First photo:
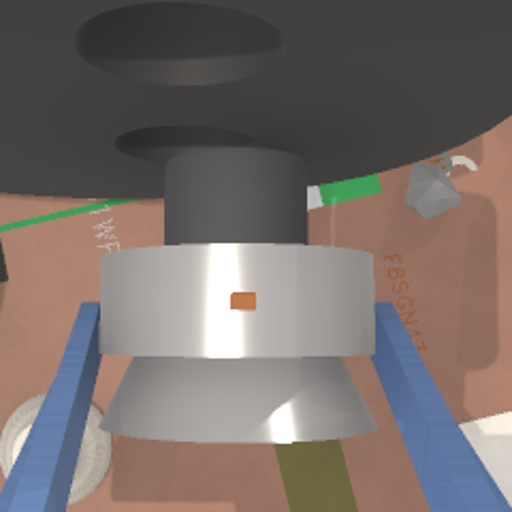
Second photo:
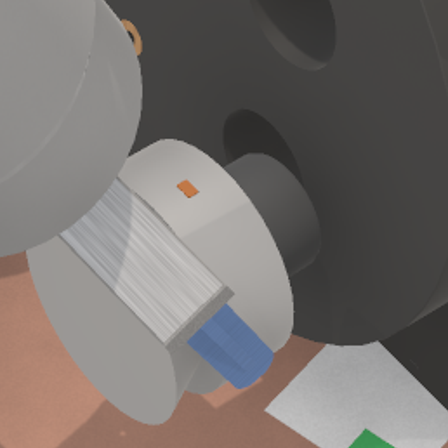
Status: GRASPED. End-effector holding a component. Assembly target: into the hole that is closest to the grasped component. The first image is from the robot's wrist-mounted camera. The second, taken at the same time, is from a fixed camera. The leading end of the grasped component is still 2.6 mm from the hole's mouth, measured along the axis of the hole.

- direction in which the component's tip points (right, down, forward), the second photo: [0.79, -0.47, 0.40]

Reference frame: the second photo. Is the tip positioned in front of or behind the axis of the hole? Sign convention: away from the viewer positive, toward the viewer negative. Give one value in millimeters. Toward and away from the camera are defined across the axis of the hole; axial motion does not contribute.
-3.0
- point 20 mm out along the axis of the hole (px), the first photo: (185, 238)
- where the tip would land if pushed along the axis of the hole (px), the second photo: (289, 203)

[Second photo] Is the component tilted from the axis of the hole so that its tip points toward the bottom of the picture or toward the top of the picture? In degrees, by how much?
up, 2°

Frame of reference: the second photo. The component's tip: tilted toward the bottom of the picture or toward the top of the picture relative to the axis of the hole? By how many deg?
up, 2°
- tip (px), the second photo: (281, 207)
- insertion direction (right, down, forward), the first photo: [0.02, -0.99, 0.17]
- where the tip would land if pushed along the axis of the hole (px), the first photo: (235, 151)
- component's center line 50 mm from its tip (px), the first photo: (236, 395)
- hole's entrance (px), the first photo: (187, 146)

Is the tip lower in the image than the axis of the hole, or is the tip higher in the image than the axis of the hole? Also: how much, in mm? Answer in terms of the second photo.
lower, 10.7 mm

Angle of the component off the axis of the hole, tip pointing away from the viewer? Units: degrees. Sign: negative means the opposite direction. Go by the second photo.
-1
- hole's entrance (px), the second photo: (263, 167)
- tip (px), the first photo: (235, 162)
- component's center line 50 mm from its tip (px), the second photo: (119, 304)
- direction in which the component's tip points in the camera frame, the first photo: [0.00, -0.99, 0.13]

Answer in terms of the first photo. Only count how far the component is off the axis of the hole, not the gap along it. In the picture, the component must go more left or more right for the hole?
More left

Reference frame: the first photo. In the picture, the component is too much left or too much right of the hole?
Too much right

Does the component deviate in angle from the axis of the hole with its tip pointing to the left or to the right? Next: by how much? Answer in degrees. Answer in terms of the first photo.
left, 1°
